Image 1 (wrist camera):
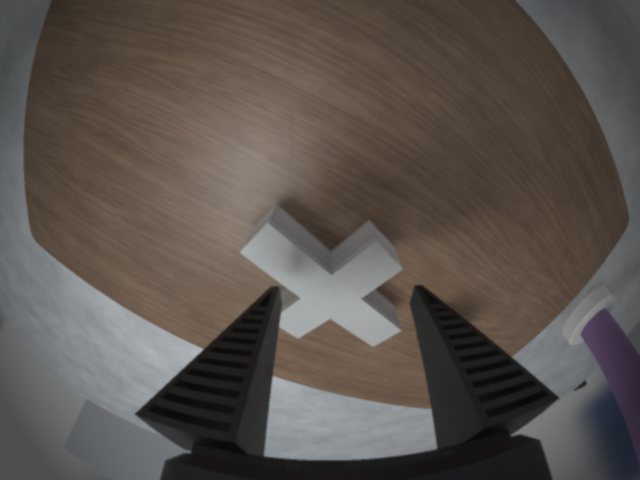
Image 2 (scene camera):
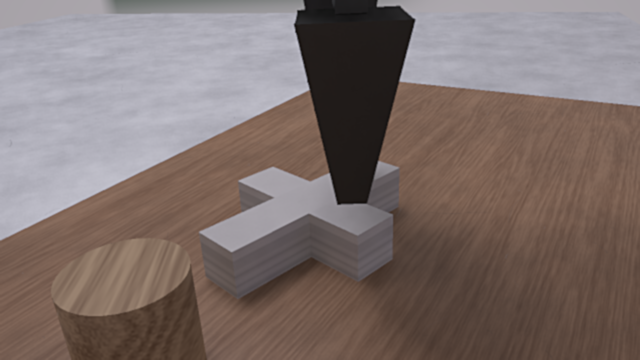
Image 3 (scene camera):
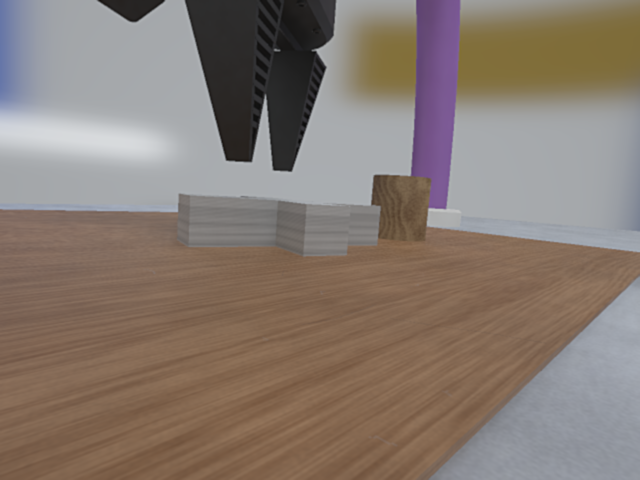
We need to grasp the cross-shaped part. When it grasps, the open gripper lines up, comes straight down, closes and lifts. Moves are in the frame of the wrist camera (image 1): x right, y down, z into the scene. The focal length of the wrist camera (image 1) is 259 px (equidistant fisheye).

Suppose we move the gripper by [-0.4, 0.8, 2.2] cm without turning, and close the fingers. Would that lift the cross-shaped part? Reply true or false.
false

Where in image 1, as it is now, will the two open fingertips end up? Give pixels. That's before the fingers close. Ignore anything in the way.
[279, 300] and [391, 300]

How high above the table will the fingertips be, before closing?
2.7 cm

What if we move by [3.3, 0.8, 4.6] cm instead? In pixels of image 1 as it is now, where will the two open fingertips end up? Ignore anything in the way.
[340, 293] and [432, 290]

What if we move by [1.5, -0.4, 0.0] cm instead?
[310, 287] and [438, 284]

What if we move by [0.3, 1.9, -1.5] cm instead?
[283, 344] and [425, 340]
